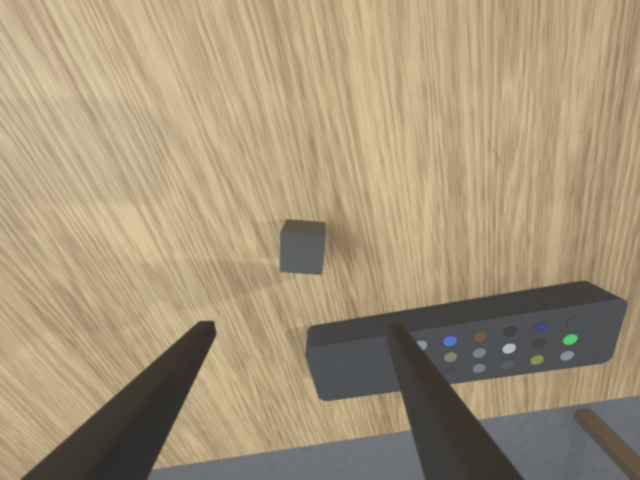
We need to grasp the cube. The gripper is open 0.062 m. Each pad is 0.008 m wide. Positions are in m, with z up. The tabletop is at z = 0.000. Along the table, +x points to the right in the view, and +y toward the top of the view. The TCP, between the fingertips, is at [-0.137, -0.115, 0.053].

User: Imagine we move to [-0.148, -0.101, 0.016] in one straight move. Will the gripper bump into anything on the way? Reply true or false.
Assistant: false

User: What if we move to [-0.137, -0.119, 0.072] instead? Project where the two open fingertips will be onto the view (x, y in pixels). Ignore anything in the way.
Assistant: [190, 385] and [400, 389]
